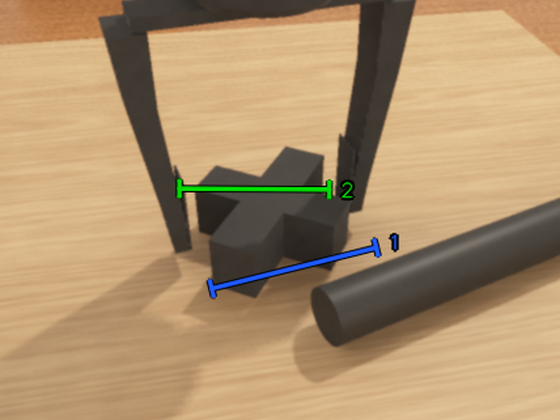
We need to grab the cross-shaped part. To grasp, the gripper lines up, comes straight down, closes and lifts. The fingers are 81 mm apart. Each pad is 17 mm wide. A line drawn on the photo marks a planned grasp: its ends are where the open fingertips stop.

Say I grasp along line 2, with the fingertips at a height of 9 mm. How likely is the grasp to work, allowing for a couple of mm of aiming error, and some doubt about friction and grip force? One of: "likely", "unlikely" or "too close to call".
likely
